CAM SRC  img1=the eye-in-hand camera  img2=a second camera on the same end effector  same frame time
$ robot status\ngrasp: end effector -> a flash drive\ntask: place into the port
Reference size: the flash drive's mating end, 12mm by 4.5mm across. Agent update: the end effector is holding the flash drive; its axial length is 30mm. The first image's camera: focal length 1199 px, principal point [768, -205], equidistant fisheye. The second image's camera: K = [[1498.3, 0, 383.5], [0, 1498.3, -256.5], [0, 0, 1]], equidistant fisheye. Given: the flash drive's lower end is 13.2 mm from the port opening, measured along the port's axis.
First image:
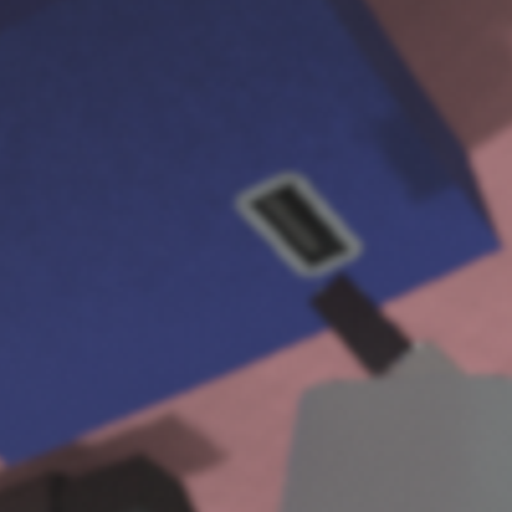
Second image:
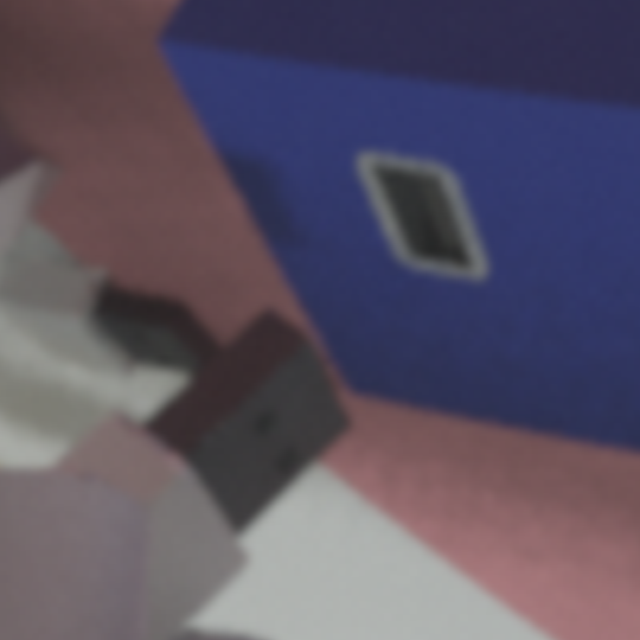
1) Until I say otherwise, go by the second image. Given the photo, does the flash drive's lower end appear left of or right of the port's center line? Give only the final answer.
Left
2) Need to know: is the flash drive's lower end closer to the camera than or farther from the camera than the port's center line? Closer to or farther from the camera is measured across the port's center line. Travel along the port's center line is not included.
Farther
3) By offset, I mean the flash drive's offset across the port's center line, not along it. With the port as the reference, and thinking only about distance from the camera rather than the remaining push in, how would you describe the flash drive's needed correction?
Closer to the camera
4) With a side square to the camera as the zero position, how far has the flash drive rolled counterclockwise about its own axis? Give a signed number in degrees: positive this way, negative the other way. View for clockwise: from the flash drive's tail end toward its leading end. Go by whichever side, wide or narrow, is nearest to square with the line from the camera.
32
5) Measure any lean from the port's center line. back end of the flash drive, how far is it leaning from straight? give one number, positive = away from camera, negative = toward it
+6°
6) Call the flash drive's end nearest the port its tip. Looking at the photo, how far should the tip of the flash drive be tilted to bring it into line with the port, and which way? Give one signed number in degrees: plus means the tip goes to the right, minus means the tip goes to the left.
-21°
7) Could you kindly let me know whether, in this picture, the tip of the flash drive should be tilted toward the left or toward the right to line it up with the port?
The tip should be tilted toward the left.
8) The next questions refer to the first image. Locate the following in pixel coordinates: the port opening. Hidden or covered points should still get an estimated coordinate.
[300, 226]
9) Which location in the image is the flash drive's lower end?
[354, 313]
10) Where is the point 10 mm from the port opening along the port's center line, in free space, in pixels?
[317, 304]
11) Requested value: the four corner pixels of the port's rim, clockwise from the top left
[245, 201], [291, 179], [353, 250], [310, 270]
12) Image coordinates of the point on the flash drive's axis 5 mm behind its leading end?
[383, 347]
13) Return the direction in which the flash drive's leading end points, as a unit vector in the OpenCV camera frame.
[-0.73, -0.33, 0.61]
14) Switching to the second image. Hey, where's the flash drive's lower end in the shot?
[312, 367]
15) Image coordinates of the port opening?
[424, 218]
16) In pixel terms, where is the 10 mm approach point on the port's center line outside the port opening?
[375, 336]
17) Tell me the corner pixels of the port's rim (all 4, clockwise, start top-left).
[369, 161], [440, 172], [476, 270], [410, 258]
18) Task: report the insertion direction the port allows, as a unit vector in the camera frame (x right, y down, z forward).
[0.35, -0.63, 0.69]
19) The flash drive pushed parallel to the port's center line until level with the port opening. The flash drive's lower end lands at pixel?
[379, 212]
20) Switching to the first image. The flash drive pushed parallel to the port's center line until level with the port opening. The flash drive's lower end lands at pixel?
[329, 210]
